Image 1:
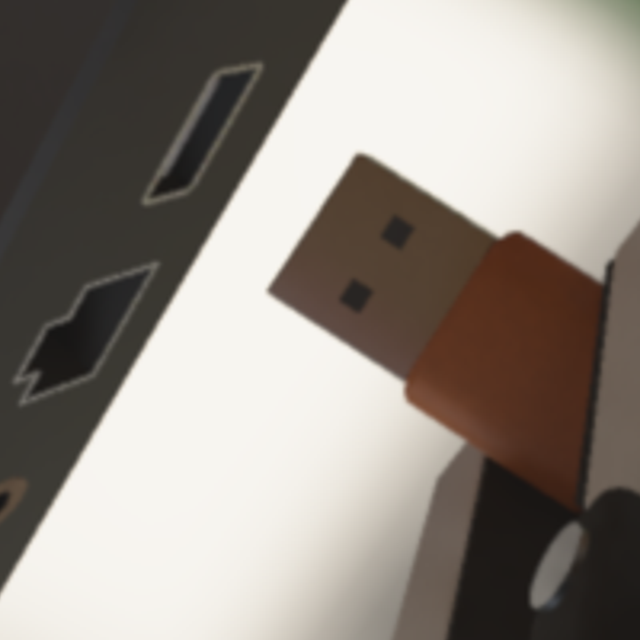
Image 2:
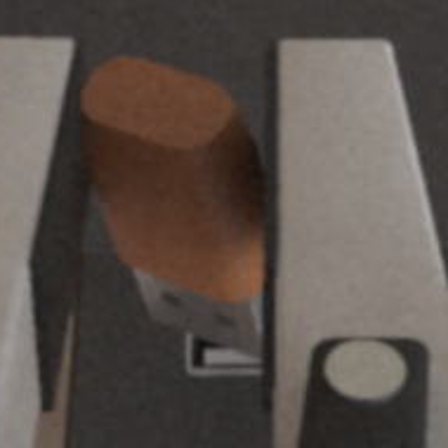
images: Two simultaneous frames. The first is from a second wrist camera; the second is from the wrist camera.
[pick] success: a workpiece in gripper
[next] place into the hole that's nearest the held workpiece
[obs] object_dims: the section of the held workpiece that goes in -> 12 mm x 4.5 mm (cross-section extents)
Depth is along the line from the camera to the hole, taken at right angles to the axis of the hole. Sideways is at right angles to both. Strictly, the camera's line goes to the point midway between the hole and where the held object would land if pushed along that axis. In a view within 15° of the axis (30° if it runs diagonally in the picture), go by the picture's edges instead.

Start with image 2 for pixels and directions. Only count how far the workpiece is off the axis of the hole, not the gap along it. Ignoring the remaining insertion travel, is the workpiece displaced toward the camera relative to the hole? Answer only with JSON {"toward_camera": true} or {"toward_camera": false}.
{"toward_camera": true}
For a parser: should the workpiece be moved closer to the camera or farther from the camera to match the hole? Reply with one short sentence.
It should be moved farther from the camera.
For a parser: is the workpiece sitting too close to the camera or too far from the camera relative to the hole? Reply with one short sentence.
It is too close to the camera.
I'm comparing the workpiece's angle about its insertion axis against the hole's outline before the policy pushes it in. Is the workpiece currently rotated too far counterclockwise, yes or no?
No.
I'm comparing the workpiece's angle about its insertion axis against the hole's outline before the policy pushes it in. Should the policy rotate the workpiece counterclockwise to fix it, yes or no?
Yes.
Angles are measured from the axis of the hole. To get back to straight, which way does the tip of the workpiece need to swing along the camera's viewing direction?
Away from the camera
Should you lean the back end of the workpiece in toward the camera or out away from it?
toward
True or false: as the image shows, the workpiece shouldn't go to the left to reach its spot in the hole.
True
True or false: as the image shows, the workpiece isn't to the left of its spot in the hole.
False
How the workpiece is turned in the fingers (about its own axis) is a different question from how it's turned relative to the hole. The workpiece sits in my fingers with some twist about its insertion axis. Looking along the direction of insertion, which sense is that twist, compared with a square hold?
Clockwise
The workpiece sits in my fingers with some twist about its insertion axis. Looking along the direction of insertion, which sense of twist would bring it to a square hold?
Counterclockwise
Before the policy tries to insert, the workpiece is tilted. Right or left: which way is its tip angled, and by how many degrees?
Right, 2 degrees
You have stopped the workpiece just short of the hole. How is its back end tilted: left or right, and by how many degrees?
Left, 2°
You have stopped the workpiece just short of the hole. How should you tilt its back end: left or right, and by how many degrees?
Right, 2°
